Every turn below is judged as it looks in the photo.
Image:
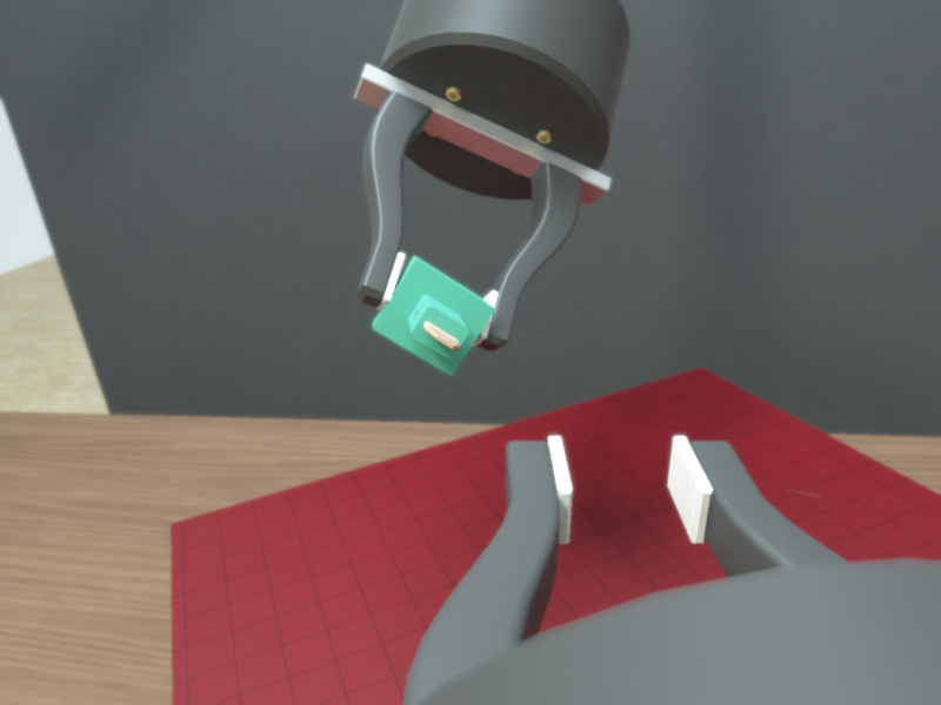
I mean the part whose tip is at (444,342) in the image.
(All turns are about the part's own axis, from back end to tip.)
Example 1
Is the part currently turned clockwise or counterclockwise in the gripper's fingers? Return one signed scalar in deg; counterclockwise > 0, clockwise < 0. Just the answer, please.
-10.1
